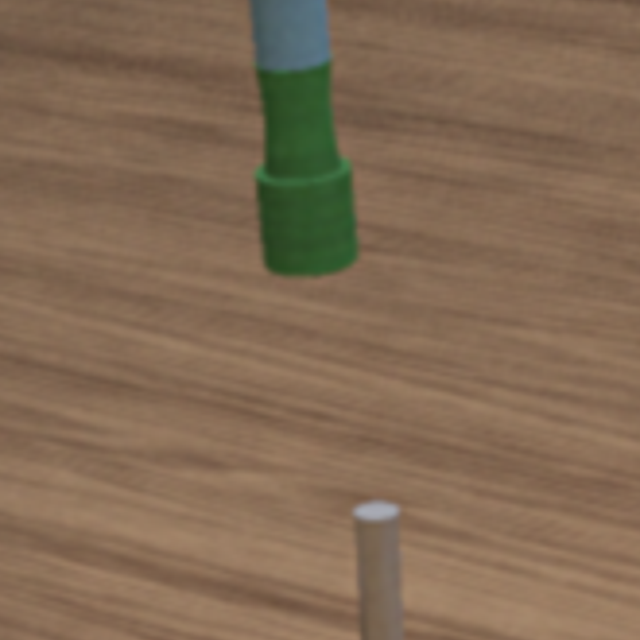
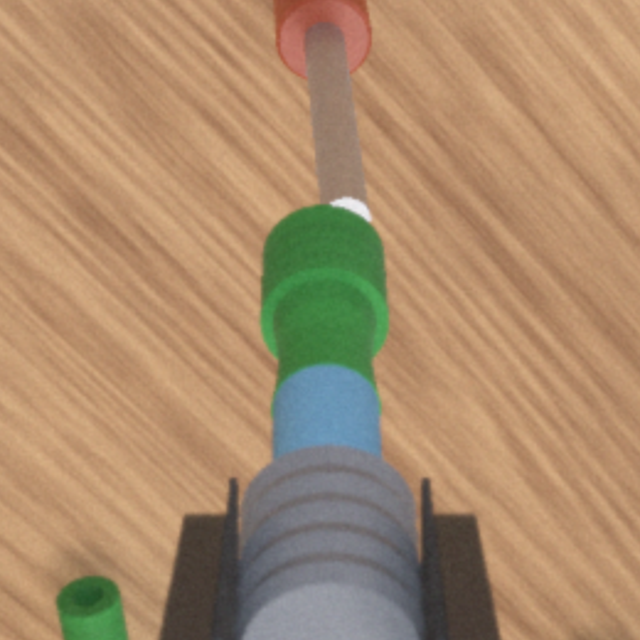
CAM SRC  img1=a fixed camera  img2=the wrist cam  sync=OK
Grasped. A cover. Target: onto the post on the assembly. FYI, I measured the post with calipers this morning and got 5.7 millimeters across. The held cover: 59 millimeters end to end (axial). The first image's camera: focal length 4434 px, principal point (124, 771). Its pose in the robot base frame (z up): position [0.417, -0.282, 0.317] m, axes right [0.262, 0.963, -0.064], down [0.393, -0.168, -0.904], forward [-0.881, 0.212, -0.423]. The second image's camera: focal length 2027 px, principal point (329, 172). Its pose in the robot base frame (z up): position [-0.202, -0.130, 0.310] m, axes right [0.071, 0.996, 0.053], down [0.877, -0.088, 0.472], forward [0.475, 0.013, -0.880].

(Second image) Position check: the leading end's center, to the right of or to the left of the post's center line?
left

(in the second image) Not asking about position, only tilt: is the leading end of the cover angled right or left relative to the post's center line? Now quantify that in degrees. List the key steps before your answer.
Leading end at (323, 256)
50 mm back along its center line: (329, 579)
If it were straight, that would be at (355, 579)
The difference has a component of 26.0 px left
At about 12.73 px/mm, that's 26.0 / 12.73 = 2.0 mm
Its rear end leans asin(2.0 / 50) = 2° that way, so its leading end points right
Answer: 2 degrees right

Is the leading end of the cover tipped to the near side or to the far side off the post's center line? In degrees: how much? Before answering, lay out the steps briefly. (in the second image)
If it were straight, the cover would be seen about 31° from end-on
It's seen about 31° from end-on
Its rear end leans 31 - 31 = 0°
Answer: 0 degrees

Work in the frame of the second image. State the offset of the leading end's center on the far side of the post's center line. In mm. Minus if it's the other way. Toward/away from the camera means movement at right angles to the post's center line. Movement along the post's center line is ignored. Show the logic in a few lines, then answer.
The second image: leading end at (323, 256), post at (345, 219)
The first image: leading end at (311, 262), post at (376, 511)
Let g be the gap along the axis, d the offset away from the second image's camera, and s the offset to the right in the second image
s ≈ -2.8 mm
In the second image it looks 3.4 mm out along the axis: 0.5 g + 0.87 d + 0.01 s = 3.4
In the first image it looks 31.9 mm out along the axis: 0.93 g - 0.35 d + 0.12 s = 31.9
Solving: g = 29.7 mm, d = -13.1 mm
Answer: -13.1
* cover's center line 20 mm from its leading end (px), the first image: (297, 111)
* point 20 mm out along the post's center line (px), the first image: (370, 363)
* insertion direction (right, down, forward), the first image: [0.06, 0.90, 0.42]
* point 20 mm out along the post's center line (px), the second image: (357, 311)
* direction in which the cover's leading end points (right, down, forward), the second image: [-0.01, -0.47, 0.88]
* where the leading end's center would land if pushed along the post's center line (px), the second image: (310, 122)
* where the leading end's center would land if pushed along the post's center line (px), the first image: (322, 480)

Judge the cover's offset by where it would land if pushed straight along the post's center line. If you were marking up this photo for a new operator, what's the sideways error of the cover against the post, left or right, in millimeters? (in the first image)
Left, 6.8 mm
